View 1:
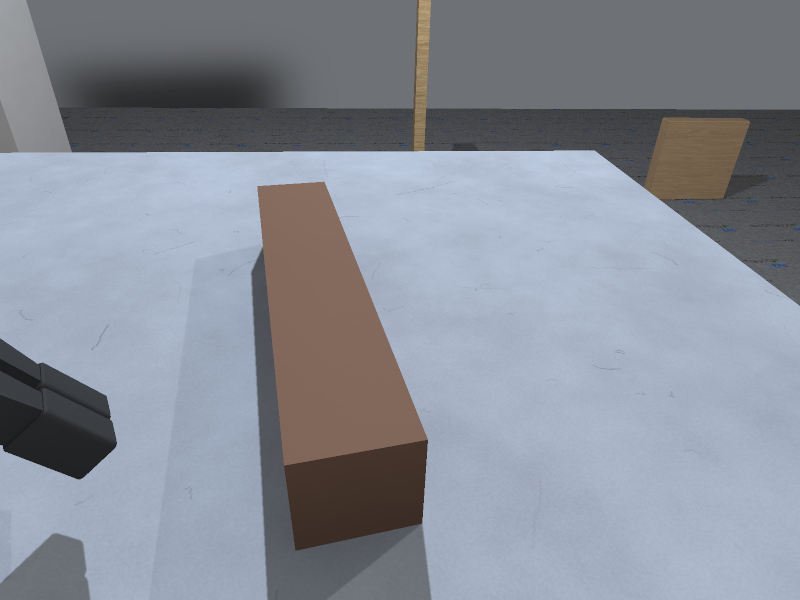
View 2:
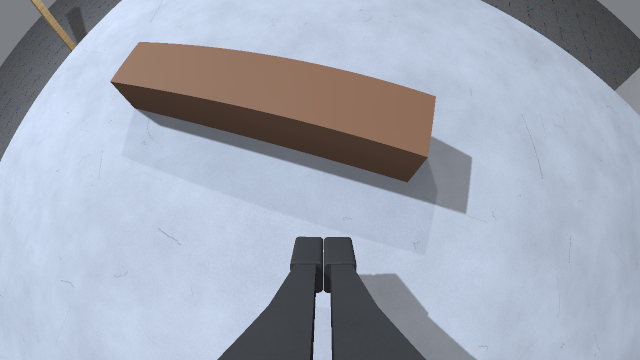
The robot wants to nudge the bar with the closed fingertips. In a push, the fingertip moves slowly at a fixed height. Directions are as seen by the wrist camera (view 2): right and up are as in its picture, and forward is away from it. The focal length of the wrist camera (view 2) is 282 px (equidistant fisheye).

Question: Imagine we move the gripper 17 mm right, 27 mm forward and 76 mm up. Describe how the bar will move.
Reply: It slides, and turns counterclockwise by about 25° (seen from above).

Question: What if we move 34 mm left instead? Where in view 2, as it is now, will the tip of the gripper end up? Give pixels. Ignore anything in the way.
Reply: (238, 249)

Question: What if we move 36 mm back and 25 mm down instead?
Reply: (324, 358)

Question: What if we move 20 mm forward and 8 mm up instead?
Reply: (322, 222)

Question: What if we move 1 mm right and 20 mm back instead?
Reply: (327, 266)
